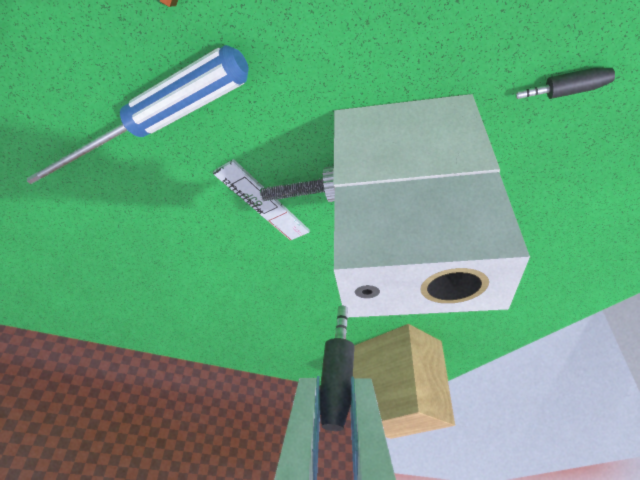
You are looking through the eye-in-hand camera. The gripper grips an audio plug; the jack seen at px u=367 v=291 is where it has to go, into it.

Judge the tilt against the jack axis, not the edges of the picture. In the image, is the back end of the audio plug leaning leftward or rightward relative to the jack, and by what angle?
Leftward, 4°

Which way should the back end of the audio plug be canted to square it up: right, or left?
It should be canted right.

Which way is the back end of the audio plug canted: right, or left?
It's canted left.

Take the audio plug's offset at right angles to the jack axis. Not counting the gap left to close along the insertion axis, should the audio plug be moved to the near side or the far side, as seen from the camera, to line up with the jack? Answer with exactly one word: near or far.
far

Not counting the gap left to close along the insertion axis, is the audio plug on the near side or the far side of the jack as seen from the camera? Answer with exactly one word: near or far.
near

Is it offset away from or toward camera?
Toward

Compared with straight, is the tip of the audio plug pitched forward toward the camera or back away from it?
The tip is pitched back away from the camera.

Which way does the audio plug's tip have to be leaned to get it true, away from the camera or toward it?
Toward

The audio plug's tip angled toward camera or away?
away

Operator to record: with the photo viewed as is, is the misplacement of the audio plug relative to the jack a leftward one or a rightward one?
Leftward
